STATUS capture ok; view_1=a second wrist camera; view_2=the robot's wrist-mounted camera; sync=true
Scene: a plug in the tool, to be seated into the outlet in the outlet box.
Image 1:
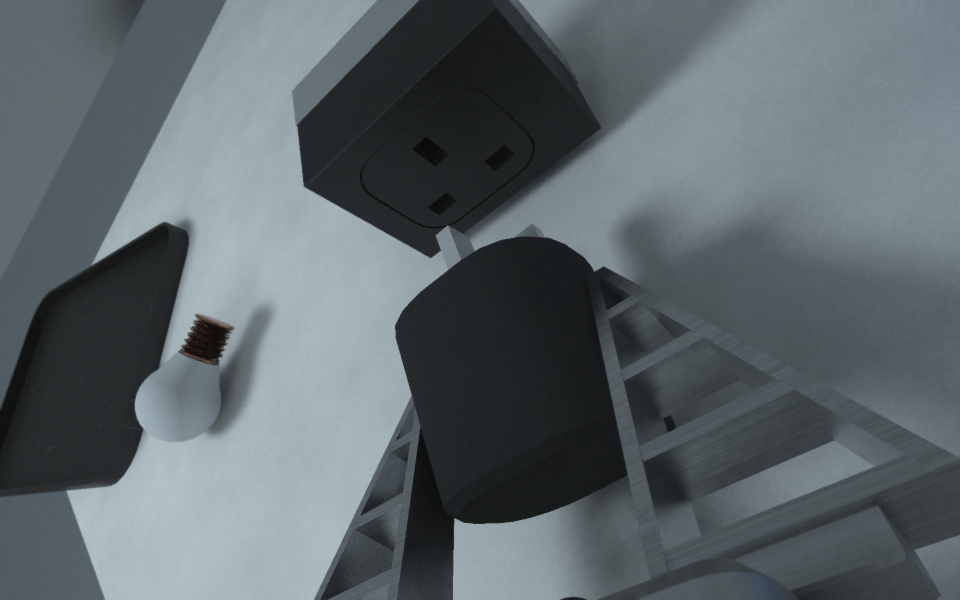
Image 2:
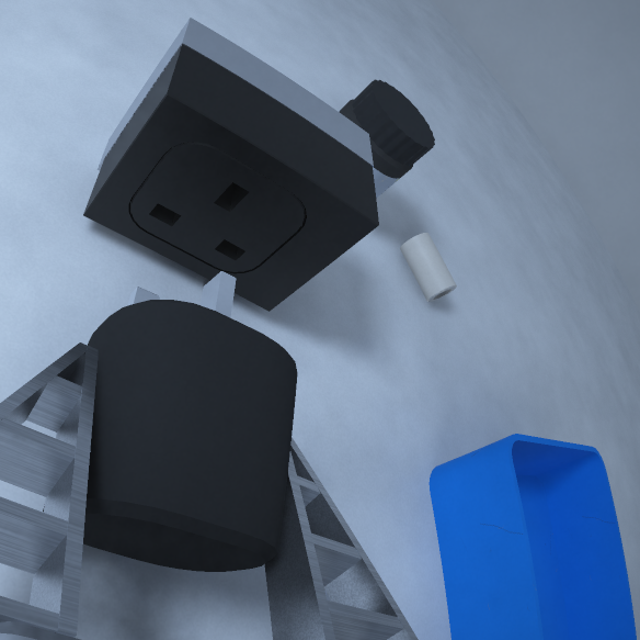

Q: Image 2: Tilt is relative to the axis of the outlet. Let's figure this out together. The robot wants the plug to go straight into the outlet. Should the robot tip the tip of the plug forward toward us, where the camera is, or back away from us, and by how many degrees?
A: Back away from us, 5 degrees.
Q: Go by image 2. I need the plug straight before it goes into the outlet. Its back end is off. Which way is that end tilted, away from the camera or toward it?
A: Away from the camera.
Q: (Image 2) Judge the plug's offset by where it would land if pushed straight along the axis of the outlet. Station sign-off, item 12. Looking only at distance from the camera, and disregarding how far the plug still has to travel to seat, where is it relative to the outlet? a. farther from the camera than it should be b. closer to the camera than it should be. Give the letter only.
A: b
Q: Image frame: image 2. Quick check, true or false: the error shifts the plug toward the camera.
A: True
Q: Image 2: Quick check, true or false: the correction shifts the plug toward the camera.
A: False
